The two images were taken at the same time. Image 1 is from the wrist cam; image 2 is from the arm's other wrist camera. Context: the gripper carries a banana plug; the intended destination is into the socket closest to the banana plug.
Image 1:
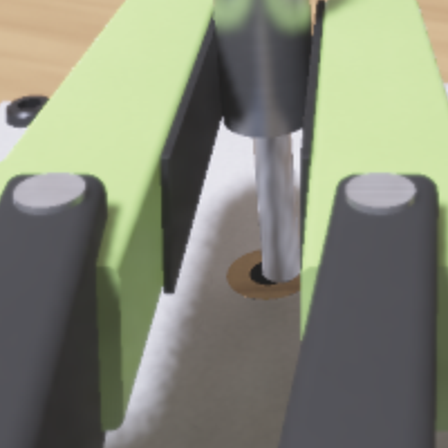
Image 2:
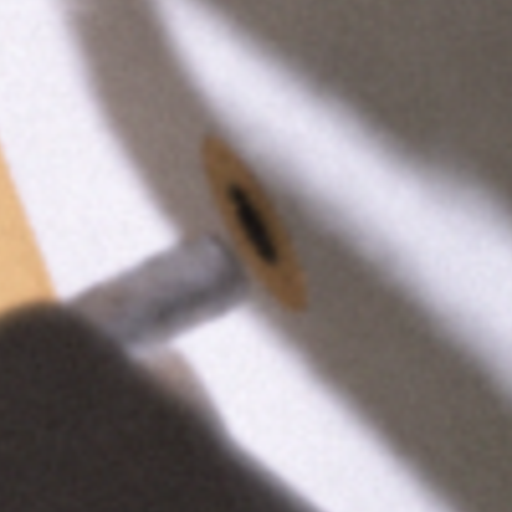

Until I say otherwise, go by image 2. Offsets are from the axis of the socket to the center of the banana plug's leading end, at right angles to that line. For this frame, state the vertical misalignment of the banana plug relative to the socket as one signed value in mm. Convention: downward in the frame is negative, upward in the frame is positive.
-1 mm
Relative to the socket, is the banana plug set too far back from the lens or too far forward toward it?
Too far forward toward the lens, 5 mm.
